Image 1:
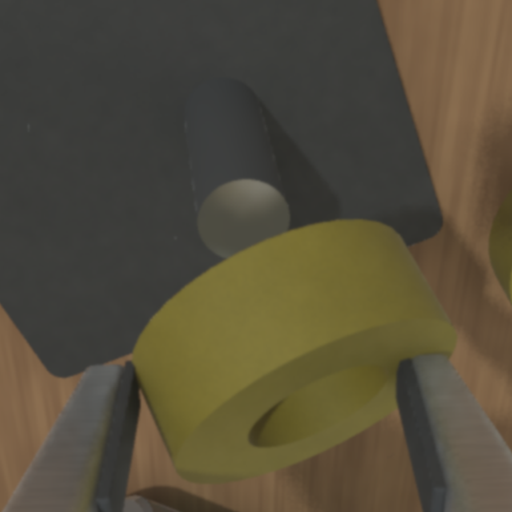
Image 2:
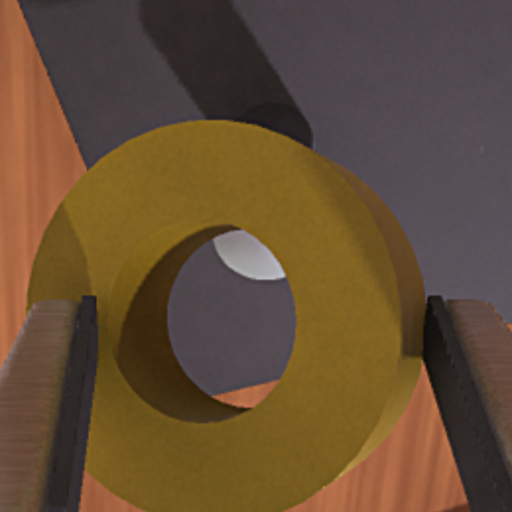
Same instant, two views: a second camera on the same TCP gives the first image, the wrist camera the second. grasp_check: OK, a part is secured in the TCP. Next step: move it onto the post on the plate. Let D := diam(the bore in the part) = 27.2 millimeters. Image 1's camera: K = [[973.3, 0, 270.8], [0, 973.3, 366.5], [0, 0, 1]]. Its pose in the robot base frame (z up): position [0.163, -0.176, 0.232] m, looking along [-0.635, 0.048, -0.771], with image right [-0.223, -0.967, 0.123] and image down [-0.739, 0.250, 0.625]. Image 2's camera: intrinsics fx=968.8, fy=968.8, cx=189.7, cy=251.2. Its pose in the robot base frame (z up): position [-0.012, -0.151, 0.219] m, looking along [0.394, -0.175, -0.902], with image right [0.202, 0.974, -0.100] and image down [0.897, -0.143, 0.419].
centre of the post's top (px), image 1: (243, 221)
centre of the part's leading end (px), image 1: (270, 313)
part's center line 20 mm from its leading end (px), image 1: (318, 407)
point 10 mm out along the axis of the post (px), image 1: (249, 246)
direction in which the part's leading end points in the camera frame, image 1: [-0.42, -0.84, 0.36]
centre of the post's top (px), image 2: (264, 233)
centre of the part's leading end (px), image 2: (248, 318)
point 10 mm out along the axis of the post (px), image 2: (263, 256)
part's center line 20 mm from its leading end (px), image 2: (198, 320)
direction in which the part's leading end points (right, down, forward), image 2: [0.39, 0.05, 0.92]
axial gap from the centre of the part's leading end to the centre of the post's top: 32.8 mm
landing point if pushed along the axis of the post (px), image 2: (256, 231)
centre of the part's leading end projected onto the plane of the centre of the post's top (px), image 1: (251, 221)
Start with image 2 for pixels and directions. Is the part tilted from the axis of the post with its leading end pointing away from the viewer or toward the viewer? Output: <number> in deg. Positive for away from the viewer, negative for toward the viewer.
+26.0
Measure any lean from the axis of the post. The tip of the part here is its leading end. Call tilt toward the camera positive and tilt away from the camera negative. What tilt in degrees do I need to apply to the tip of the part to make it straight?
+26.0°
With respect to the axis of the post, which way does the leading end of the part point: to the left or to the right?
right
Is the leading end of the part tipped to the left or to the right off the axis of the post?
right
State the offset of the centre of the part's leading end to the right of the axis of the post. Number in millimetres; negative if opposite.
-1.5
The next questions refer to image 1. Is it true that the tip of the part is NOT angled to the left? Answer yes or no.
no
